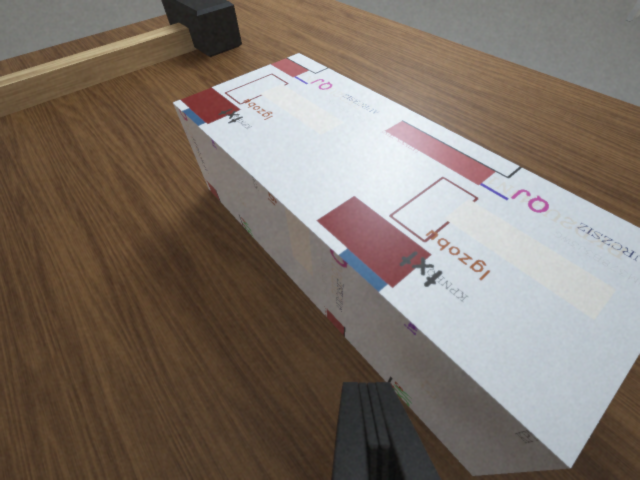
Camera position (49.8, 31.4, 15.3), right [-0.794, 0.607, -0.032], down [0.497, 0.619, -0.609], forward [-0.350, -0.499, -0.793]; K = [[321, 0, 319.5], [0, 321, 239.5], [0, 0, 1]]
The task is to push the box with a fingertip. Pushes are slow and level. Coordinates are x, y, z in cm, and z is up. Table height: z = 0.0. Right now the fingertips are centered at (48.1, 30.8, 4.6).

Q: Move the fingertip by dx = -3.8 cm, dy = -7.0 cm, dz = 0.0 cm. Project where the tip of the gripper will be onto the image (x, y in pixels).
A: (323, 217)

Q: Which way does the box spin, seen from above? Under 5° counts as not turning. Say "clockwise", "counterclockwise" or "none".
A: none
